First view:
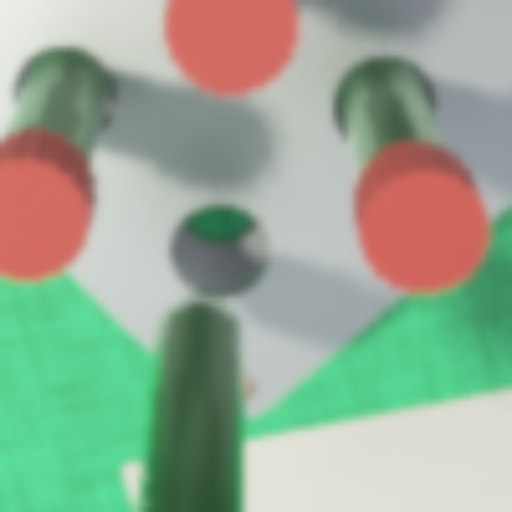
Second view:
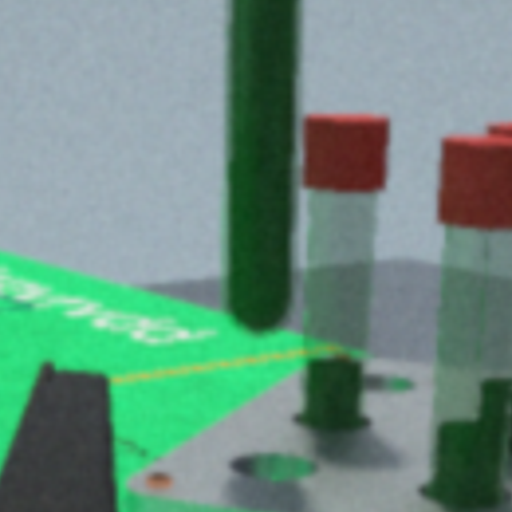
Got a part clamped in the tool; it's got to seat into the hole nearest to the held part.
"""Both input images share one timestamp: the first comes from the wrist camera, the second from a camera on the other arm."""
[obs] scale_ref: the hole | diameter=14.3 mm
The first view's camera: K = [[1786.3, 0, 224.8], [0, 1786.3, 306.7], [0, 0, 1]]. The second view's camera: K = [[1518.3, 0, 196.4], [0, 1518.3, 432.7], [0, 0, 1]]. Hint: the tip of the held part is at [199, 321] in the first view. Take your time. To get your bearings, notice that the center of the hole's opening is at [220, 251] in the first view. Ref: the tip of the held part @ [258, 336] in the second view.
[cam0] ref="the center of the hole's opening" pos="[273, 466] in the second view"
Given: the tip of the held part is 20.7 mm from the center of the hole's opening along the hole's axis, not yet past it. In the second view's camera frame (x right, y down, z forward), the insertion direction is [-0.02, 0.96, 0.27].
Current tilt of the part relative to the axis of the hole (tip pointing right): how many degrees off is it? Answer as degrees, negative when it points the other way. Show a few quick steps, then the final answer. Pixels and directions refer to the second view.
Tip at [258, 336]
30 mm back along its center line: [262, 140]
If it were straight, that would be at [265, 140]
The difference has a component of 3.3 px left
At about 6.65 px/mm, that's 3.3 / 6.65 = 0.5 mm
Its tail end leans asin(0.5 / 30) = 1° that way, so its tip points right
So: 1

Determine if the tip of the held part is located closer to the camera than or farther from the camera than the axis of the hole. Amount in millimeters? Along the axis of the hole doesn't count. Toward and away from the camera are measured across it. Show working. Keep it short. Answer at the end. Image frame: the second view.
The second view: tip at [258, 336], hole at [273, 466]
The first view: tip at [199, 321], hole at [220, 251]
Let g be the gap along the axis, d the offset away from the second view's camera, and s the offset to the right in the second view
s ≈ -3.2 mm
In the second view it looks 20.1 mm out along the axis: 0.96 g + 0.29 d = 20.1
In the first view it looks -2.5 mm across the axis (right is positive): -0.89 d + 0.45 s = -2.5
Solving: g = 20.6 mm, d = 1.2 mm
So: Farther, 1.2 mm
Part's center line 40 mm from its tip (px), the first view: [193, 463]
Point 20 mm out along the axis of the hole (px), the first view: [219, 303]
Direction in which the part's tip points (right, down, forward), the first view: [0.00, -0.38, 0.92]
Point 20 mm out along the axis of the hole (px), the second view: [278, 342]
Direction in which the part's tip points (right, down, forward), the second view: [-0.01, 0.96, 0.27]
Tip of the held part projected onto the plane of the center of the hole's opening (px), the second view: [253, 463]
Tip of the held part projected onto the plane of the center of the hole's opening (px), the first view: [201, 266]

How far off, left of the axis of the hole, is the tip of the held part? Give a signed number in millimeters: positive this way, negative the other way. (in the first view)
2.5

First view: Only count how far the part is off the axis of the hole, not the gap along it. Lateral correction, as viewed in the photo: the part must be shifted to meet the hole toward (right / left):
Right
